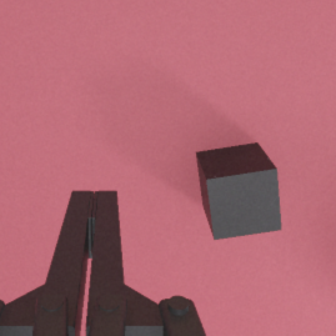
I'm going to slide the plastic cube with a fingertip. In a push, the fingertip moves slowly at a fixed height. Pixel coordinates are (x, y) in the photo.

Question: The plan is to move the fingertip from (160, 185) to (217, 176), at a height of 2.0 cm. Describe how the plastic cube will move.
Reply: It slides, and turns clockwise by about 20° (seen from above).
